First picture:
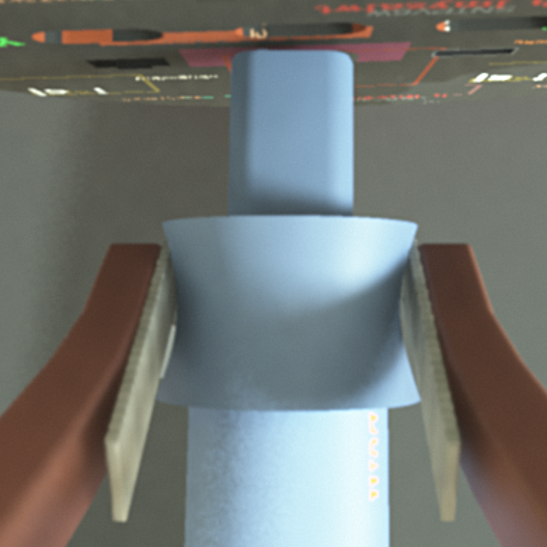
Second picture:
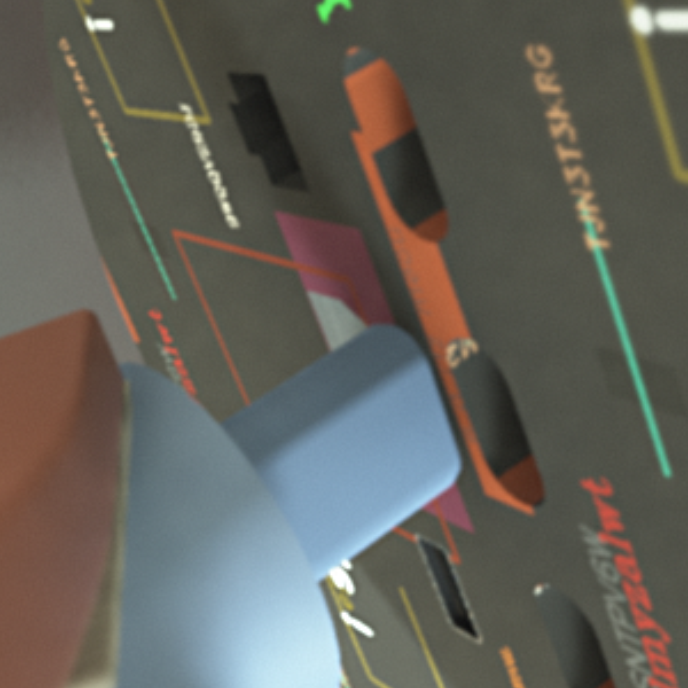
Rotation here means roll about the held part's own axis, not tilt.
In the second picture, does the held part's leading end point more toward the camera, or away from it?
away
